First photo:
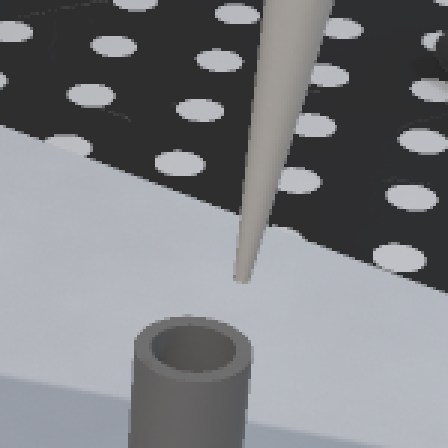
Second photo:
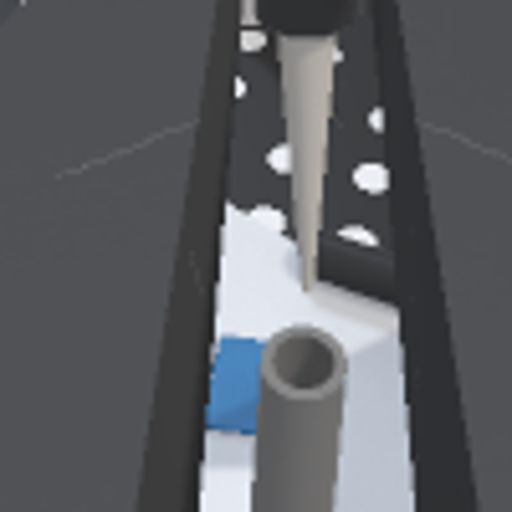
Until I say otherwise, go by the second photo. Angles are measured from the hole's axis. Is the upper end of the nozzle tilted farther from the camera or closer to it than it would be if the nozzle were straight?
farther
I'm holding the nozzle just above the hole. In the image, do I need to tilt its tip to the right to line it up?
No
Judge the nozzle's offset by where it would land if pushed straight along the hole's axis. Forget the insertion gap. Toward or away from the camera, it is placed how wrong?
Too far away from the camera
